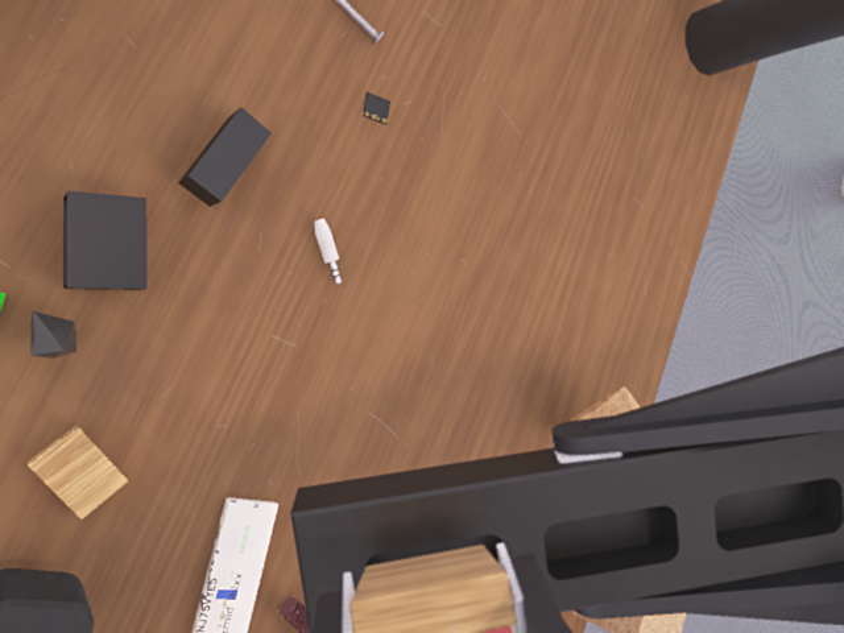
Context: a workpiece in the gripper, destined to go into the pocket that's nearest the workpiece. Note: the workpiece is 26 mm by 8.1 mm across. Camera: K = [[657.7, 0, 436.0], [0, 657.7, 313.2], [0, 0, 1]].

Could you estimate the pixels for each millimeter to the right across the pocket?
4.4
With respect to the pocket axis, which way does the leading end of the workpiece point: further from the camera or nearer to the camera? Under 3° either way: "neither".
Further
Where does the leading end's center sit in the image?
(428, 575)
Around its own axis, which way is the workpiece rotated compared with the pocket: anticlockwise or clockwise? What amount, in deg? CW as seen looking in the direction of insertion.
Anticlockwise, 1°
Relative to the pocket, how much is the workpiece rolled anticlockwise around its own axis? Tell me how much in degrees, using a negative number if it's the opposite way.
1
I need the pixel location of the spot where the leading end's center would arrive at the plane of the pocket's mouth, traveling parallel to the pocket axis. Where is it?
(425, 557)
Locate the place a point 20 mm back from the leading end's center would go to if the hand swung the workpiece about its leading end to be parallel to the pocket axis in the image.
(436, 629)
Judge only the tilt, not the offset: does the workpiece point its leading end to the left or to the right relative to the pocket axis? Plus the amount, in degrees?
0°
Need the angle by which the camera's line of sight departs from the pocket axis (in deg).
28°
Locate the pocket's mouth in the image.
(437, 572)
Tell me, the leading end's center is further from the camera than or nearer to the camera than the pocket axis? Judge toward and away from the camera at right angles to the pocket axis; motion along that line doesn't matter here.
Nearer
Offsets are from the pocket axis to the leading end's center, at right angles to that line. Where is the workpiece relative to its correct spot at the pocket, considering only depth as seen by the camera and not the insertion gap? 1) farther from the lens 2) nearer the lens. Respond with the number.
2
